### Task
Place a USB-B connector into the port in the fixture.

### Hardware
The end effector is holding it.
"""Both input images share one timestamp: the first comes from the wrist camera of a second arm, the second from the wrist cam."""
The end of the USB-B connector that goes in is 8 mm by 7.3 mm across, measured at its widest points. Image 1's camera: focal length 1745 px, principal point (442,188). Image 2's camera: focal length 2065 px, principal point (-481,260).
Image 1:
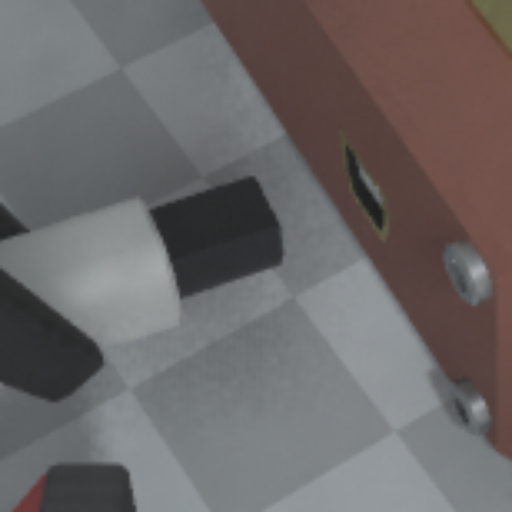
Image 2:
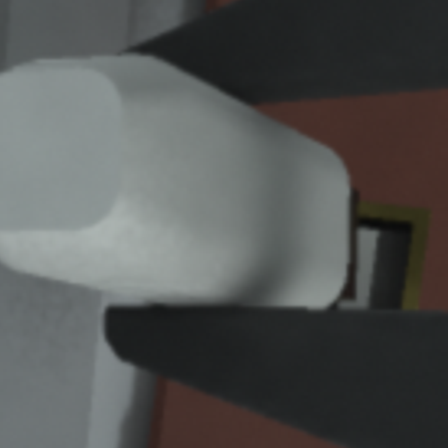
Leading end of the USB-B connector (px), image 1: (271,223)
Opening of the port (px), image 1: (365,191)
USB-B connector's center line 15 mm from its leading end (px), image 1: (135,268)
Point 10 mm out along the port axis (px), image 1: (281,229)
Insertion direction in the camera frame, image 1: [0.87, -0.40, 0.28]
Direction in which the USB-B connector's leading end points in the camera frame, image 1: [0.91, -0.31, 0.26]
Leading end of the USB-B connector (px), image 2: (306,246)
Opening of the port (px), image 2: (354,270)
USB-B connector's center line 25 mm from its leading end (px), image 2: (202,208)
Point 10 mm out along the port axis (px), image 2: (314,270)
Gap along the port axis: 10 mm
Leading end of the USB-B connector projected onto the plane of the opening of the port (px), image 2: (349,246)
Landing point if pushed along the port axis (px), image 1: (358,183)

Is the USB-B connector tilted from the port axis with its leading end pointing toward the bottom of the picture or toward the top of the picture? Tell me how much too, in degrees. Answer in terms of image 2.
5° down

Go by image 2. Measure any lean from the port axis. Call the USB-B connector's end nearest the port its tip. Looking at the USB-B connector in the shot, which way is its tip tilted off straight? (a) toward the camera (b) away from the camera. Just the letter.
b

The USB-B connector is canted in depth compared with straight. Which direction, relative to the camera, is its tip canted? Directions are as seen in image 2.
Away from the camera

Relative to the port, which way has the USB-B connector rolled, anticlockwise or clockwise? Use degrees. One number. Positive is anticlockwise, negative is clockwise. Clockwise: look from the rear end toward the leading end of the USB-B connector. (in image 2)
8

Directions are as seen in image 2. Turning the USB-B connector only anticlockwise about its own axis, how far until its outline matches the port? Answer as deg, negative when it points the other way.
-8
